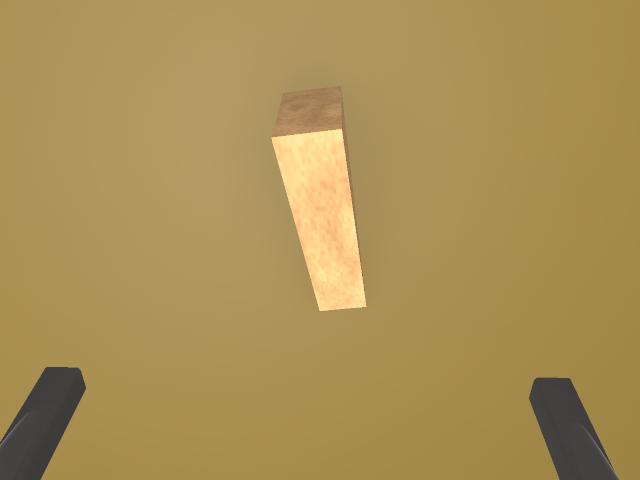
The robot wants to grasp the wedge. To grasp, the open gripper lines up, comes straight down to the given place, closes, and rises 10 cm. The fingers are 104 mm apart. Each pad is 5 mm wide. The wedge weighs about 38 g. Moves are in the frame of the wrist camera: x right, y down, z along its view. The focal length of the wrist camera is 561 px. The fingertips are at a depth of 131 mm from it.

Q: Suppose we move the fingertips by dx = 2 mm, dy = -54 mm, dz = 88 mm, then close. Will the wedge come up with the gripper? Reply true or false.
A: true

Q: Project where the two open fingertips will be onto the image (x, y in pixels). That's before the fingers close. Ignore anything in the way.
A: (183, 184) and (450, 188)

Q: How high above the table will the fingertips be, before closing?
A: 23 mm

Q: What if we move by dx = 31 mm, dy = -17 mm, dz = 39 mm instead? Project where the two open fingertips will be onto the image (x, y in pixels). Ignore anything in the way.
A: (240, 291) and (585, 297)

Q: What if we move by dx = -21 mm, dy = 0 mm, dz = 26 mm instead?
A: (49, 354) and (419, 362)

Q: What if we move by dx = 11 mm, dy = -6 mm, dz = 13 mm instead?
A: (148, 343) and (556, 351)

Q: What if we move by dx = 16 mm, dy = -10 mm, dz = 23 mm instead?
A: (177, 320) and (558, 327)
